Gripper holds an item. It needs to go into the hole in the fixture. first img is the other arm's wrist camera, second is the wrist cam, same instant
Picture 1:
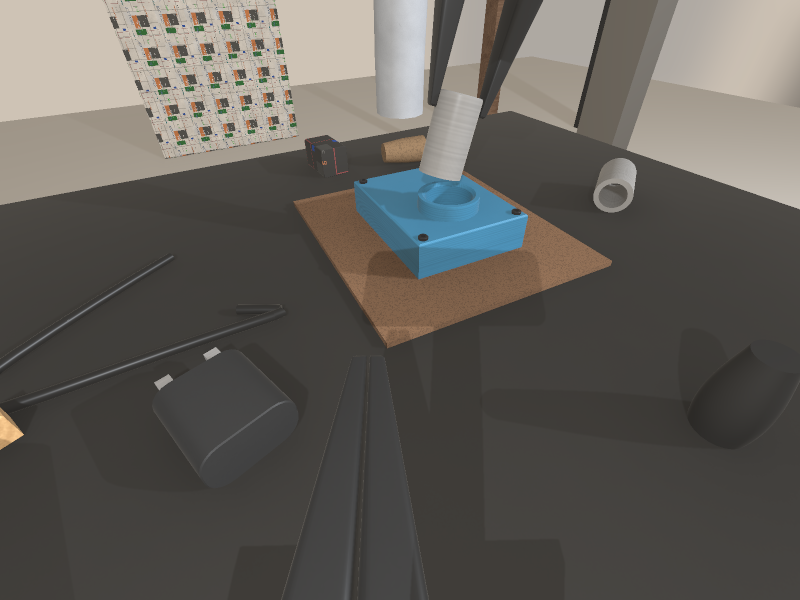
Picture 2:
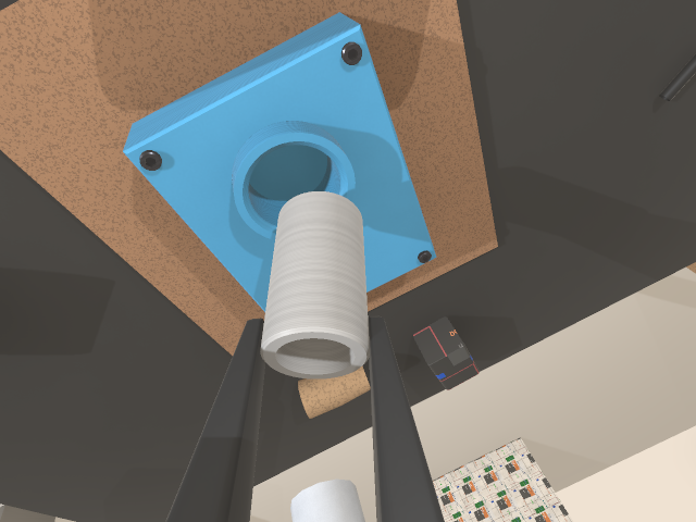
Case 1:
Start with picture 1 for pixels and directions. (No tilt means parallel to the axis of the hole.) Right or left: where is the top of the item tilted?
right
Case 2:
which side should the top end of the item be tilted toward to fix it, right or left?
left
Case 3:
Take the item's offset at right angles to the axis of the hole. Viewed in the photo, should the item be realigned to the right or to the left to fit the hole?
Right
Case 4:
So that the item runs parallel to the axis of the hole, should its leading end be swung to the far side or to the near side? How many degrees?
Far side, 14 degrees
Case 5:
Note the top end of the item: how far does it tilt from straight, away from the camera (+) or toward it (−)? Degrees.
14°
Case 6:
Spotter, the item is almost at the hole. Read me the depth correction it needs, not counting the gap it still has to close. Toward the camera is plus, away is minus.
+6 mm
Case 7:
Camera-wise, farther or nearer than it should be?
Farther
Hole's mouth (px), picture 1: [448, 193]
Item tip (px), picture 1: [439, 174]
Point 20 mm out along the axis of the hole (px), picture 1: [450, 162]
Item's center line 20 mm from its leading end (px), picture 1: [448, 142]
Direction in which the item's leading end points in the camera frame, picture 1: [-0.22, 0.86, 0.45]
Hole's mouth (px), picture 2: [296, 192]
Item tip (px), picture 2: [320, 223]
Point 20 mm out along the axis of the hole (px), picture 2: [309, 225]
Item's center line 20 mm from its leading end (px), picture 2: [318, 272]
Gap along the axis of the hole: 10 mm
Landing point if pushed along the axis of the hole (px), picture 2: [314, 208]
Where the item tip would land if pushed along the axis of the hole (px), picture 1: [438, 188]
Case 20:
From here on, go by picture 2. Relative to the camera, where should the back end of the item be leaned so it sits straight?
Toward the camera
